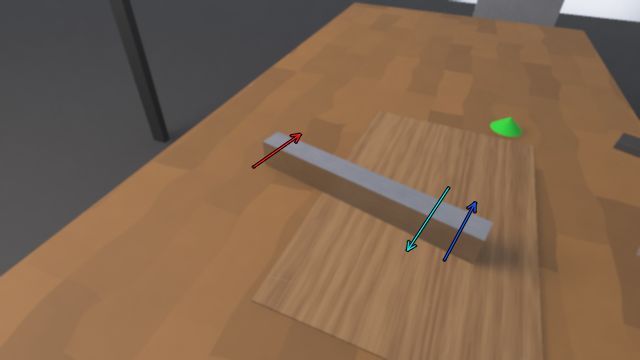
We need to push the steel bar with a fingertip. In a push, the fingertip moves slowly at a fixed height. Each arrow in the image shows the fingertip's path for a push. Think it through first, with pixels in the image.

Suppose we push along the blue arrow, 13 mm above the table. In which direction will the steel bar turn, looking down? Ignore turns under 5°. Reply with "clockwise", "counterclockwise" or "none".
Center of mass: (361, 188)
Path: (444, 260) to (475, 202)
Looking along the push, its line passes 100 mm right of the center of mass.
Pushing on the right turns it counterclockwise.
Answer: counterclockwise
